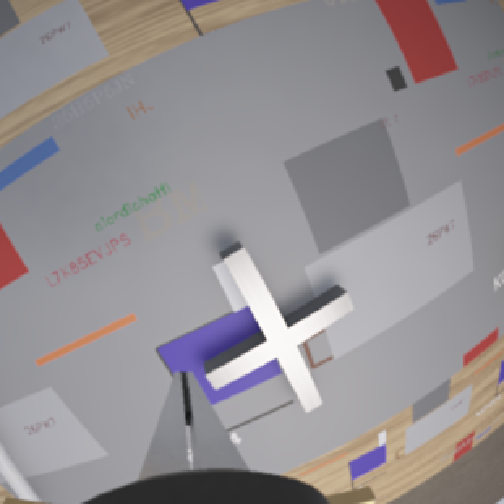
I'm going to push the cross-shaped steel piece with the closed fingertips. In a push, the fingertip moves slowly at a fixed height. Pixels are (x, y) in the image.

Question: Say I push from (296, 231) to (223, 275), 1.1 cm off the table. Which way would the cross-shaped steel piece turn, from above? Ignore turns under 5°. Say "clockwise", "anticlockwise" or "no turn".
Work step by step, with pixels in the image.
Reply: In the image, it goes mostly left.
The center of mass is at (278, 337).
The push's line passes above the center of mass.
Pushing left, above the center of mass, turns it counterclockwise.
Answer: anticlockwise
